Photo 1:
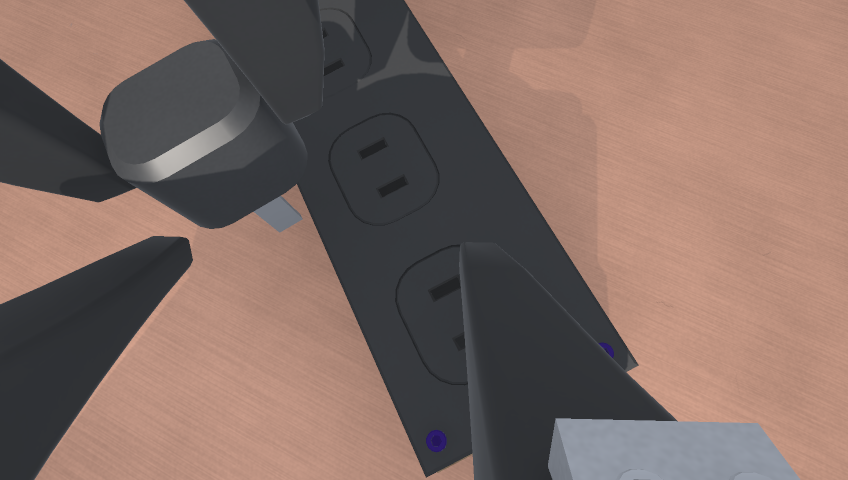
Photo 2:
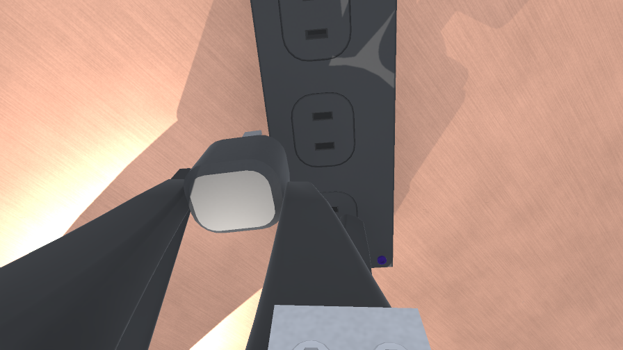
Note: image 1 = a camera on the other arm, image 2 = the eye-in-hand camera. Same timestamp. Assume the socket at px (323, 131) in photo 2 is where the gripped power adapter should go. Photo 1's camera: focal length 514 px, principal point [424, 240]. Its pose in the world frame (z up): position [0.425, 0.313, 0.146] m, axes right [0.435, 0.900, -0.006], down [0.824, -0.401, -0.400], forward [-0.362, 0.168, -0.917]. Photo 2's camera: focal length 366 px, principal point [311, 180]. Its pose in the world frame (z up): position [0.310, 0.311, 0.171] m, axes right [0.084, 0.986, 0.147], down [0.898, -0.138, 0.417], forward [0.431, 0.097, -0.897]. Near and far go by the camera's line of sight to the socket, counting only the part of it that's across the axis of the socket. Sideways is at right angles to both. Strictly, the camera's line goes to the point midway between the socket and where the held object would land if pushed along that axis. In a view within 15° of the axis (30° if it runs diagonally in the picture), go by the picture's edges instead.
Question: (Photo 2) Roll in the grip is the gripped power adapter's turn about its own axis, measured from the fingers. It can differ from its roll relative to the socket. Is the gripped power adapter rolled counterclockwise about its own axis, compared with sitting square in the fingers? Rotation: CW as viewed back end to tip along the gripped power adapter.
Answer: Yes
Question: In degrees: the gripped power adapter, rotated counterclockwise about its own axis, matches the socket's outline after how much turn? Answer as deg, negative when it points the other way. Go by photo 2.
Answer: -3
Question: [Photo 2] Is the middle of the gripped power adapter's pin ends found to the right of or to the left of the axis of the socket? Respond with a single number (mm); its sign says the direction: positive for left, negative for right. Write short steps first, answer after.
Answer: Tip at [257, 148], socket at [323, 131]
Gap along the axis ≈ 9.6 mm
Pushed straight in, it lands at [260, 140]
Its miss has a component of 59.9 px left
Scale that way ≈ 2.47 px/mm
Offset = 59.9 / 2.47 = 24.3 mm
Final answer: 24.3
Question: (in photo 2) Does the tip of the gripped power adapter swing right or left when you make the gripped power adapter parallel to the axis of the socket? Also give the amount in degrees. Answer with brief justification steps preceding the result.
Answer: Tip at [257, 148]
30 mm back along its center line: [241, 182]
If it were straight, that would be at [242, 182]
The difference has a component of 0.7 px left
At about 3.24 px/mm, that's 0.7 / 3.24 = 0.2 mm
Its back end leans asin(0.2 / 30) = 0° that way
Final answer: 0°
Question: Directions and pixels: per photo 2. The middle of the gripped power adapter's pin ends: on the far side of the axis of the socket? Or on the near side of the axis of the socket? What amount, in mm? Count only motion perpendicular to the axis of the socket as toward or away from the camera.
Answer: 9.3 mm to the far side
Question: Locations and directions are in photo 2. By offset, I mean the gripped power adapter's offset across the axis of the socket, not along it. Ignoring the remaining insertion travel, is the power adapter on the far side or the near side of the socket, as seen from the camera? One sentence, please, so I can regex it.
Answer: It is on the far side.
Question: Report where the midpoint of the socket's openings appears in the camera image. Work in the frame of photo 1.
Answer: [382, 167]
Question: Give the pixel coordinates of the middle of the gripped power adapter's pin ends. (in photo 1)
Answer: [280, 203]
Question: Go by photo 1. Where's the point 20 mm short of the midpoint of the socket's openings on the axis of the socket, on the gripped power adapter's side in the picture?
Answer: [361, 126]
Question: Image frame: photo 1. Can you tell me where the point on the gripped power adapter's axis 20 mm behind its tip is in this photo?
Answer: [239, 165]
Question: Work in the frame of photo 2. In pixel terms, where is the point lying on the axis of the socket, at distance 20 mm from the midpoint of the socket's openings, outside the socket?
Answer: [324, 149]
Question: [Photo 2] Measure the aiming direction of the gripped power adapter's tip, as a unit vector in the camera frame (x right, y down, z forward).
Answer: [0.03, -0.43, 0.90]
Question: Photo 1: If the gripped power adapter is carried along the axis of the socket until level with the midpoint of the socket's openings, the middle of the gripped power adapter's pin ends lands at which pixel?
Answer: [295, 217]
